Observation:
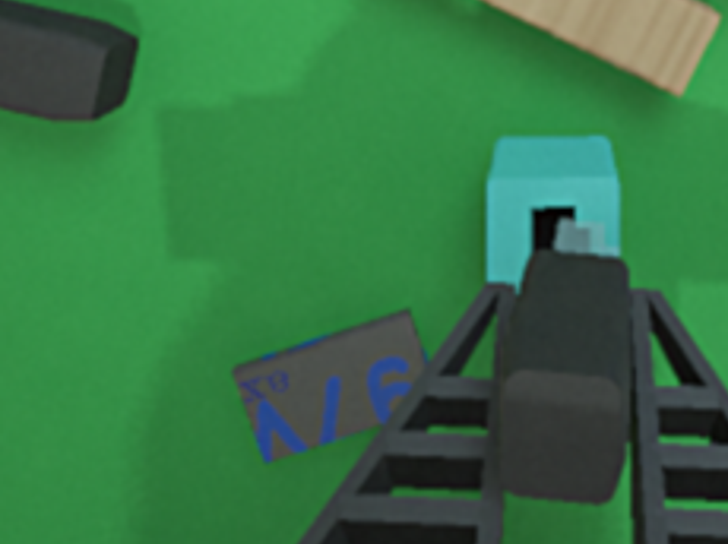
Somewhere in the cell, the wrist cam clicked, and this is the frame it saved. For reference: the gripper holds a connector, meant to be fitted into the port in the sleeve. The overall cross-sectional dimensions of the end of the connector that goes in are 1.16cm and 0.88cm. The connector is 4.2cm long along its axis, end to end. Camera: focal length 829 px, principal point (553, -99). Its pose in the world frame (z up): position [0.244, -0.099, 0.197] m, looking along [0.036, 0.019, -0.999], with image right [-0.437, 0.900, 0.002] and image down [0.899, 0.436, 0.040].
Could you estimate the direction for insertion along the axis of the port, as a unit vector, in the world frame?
[0.00, 0.00, -1.00]
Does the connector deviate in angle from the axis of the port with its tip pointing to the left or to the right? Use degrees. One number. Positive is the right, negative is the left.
5
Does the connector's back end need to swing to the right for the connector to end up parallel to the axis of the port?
Yes
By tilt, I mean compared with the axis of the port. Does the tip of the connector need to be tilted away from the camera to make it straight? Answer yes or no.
no
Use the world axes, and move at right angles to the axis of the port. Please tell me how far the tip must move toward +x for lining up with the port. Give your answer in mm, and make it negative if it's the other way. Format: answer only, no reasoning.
1
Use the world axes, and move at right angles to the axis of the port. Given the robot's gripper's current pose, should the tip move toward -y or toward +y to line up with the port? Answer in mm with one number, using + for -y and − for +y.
4
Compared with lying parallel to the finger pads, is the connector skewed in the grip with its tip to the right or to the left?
Right
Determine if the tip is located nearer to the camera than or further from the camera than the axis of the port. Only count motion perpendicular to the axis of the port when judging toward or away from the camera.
Further
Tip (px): (580, 260)
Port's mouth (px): (553, 244)
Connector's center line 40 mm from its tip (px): (561, 424)
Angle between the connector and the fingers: 41°
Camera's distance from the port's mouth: 13.6 cm
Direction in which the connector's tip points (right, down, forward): [0.08, 0.02, 1.00]
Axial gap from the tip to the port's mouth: 3 mm
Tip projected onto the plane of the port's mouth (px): (580, 251)
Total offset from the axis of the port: 4 mm
